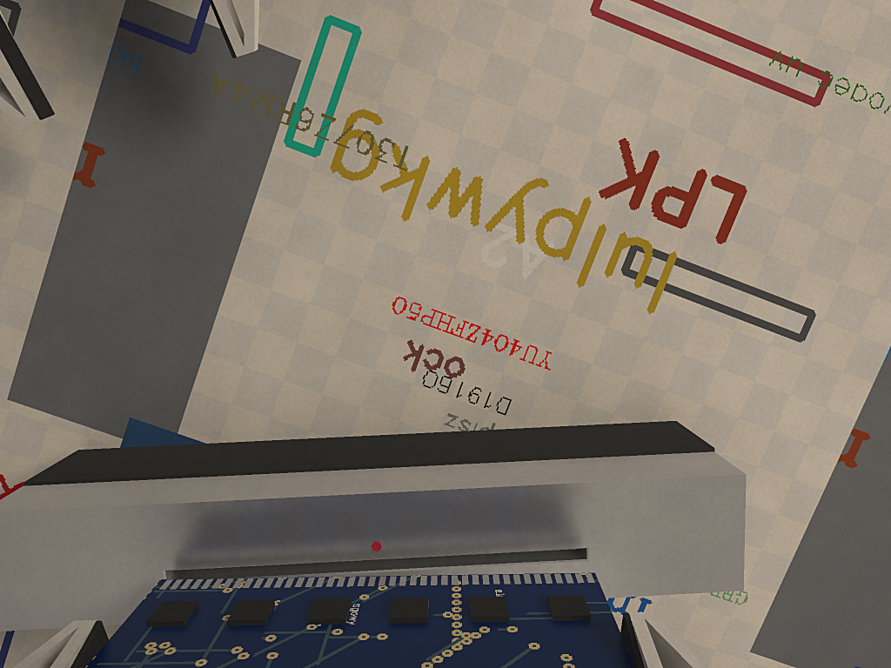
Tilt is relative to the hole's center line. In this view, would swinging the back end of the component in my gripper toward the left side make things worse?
Yes
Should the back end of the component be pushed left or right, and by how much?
Right, 2°
